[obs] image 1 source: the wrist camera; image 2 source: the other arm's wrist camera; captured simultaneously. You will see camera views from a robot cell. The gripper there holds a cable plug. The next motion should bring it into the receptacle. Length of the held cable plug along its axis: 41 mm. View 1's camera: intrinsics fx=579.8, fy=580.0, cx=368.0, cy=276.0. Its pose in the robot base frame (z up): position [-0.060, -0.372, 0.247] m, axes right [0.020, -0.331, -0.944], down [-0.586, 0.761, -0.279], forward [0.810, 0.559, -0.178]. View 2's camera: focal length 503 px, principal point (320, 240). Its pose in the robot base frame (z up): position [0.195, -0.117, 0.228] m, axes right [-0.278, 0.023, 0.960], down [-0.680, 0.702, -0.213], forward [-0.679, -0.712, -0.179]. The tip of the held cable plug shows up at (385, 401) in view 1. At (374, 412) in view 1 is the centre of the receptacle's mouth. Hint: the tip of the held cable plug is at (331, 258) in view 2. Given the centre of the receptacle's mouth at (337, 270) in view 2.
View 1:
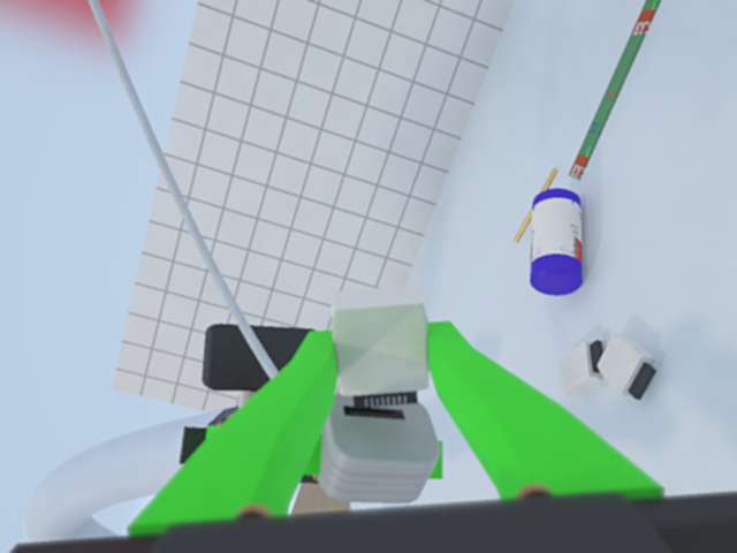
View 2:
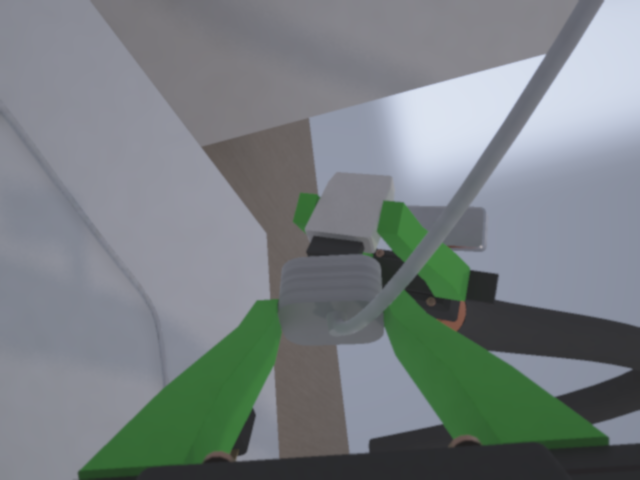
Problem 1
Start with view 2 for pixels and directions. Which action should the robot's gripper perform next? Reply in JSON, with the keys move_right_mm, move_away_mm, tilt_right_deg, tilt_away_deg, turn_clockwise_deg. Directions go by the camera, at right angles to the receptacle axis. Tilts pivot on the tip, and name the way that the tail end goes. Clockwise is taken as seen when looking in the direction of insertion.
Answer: {"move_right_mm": 2.2, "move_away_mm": -0.4, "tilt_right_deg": -19, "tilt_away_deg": 3, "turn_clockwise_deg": -7}
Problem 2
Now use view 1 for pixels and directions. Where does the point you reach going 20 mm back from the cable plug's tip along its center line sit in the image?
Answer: (381, 353)
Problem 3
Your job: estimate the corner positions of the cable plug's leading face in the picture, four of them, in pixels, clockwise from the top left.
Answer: (354, 399), (416, 394), (418, 404), (354, 408)
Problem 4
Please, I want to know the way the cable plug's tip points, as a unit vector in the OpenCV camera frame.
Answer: [0.07, 0.83, 0.55]
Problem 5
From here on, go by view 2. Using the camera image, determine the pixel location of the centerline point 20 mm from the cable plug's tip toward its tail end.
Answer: (348, 218)
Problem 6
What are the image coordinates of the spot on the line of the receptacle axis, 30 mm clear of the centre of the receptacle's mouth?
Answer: (338, 208)
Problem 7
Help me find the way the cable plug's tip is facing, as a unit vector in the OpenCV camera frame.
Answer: [-0.35, 0.76, -0.55]
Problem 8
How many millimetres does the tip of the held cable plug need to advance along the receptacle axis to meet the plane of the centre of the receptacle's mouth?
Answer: 5.3 mm
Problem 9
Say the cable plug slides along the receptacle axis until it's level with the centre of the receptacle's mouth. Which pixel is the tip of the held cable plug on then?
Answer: (331, 270)
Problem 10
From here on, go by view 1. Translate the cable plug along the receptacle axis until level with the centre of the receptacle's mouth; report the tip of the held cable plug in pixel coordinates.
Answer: (381, 413)
